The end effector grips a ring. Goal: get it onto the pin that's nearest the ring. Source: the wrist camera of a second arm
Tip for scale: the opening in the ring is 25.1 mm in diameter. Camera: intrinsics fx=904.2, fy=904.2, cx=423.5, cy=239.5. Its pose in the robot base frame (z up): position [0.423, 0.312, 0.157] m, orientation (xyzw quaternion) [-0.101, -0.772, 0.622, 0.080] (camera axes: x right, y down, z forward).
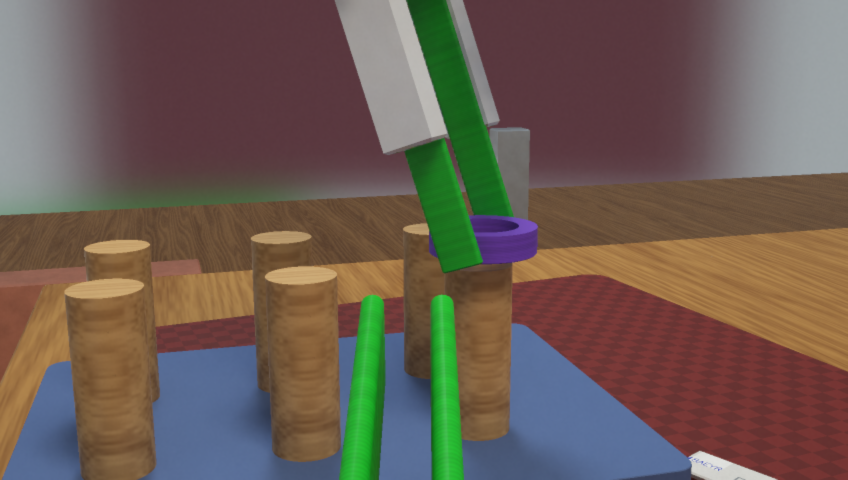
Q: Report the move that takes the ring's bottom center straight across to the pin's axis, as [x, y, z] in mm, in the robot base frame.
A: [1.2, -0.8, 0.0]
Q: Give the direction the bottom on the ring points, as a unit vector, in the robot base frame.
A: [0.00, 0.00, -1.00]
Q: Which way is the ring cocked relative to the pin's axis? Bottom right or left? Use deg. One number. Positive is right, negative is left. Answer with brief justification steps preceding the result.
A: Bottom at (482, 251)
10 mm back along its center line: (483, 223)
If it were straight, that would be at (483, 223)
The difference has a component of 0.0 px left
At about 2.87 px/mm, that's 0.0 / 2.87 = 0.0 mm
Its back end leans asin(0.0 / 10) = 0° that way
So: 0
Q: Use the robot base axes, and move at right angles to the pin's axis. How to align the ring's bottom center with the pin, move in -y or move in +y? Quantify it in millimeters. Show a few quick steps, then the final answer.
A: Move right ≈ -1.4 mm, along [-0.95, 0.32, 0.00]
Move away from the camera ≈ 0.4 mm, along [-0.32, -0.95, 0.00]
y: -1.4 × 0.32 + 0.4 × -0.95 = -0.8 mm
So: -y, 0.8 mm
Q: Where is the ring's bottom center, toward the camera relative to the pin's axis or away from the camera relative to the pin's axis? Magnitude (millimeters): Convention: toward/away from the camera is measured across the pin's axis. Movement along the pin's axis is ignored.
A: toward, 0.4 mm
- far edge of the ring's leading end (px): (482, 240)
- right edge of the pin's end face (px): (512, 263)
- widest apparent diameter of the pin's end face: 68 px
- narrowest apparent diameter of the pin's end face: 16 px
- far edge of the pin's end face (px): (478, 255)
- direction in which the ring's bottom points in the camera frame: [0.00, 0.98, 0.21]
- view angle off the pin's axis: 76 degrees
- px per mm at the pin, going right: 2.8
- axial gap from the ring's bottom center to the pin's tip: 4.4 mm
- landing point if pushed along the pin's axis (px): (482, 263)
